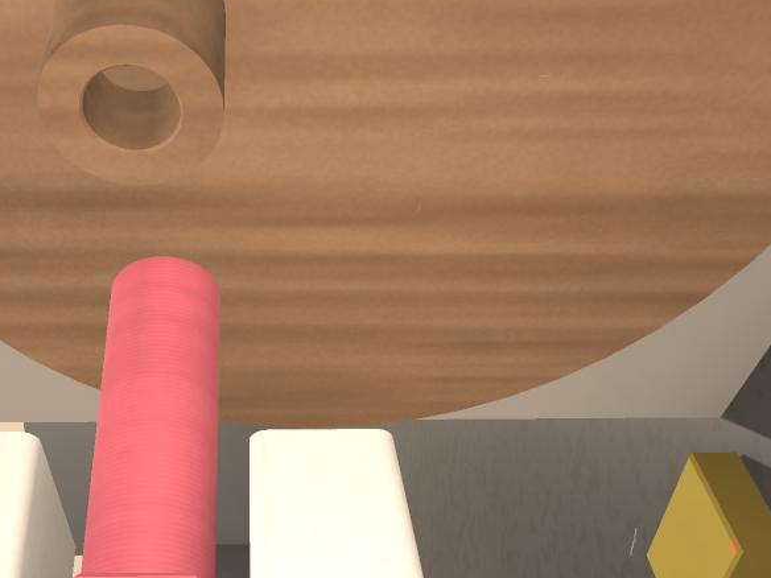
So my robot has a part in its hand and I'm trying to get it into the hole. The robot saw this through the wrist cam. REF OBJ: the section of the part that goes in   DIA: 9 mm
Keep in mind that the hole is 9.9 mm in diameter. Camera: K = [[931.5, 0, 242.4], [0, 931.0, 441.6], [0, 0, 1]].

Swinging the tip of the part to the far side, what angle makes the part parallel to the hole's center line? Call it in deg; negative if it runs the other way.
0

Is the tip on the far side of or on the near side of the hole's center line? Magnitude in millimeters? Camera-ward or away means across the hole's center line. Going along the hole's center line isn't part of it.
2.3 mm to the near side

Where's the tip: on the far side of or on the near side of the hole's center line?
near side

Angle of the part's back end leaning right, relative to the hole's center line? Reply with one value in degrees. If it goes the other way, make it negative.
0

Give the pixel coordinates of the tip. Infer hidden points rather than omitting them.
(166, 286)

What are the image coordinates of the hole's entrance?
(131, 111)

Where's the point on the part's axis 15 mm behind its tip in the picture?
(157, 433)

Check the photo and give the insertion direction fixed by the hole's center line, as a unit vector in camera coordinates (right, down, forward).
[0.00, -0.82, 0.57]

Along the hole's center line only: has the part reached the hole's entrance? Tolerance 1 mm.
no

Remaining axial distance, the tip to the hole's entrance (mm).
25.9 mm

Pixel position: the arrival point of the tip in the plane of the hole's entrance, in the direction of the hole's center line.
(178, 97)

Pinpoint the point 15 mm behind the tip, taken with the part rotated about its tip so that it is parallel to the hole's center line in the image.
(157, 433)

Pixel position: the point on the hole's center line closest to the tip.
(111, 299)
